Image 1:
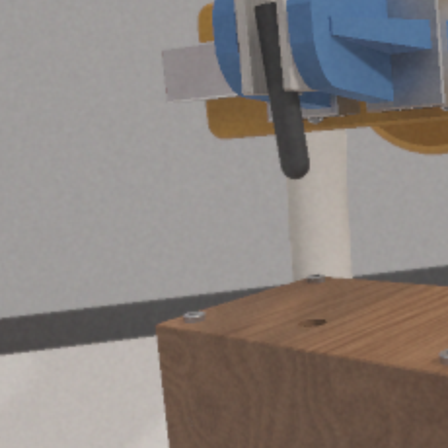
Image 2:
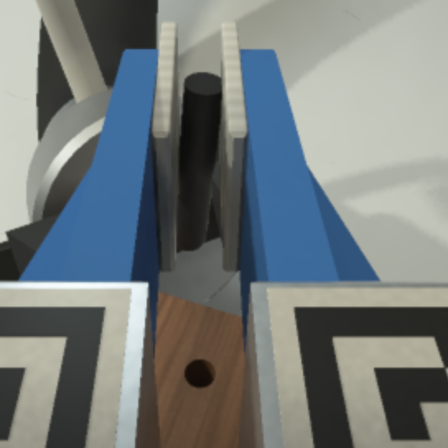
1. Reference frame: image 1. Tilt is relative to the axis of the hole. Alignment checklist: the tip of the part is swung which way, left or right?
right

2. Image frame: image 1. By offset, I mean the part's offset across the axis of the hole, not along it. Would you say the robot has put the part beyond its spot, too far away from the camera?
No
